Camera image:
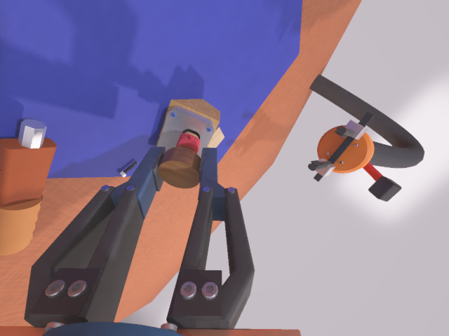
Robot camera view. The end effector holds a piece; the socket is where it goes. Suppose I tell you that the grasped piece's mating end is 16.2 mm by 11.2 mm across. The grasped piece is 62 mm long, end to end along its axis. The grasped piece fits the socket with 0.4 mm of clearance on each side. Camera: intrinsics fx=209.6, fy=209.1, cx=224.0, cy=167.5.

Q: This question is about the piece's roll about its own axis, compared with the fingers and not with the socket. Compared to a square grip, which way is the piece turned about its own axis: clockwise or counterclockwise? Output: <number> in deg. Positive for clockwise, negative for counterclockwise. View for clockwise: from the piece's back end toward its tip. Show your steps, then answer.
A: Across its tip, its midline runs from [183, 134] to [197, 140]
Square in the fingers, that would run from [183, 137] to [198, 137]
So it's rolled about 24° clockwise
=> 24
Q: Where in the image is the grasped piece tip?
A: [190, 137]
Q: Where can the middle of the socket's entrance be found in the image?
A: [190, 136]
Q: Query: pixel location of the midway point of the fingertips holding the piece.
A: [185, 158]
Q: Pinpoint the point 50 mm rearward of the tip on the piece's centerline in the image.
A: [182, 166]
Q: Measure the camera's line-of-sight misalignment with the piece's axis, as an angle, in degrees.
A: 28 degrees
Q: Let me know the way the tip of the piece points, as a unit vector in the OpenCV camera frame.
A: [0.00, -0.58, 0.82]
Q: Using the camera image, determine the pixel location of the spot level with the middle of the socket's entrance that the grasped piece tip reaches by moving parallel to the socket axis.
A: [191, 136]
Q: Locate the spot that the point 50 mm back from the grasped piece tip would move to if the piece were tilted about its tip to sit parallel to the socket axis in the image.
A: [182, 166]
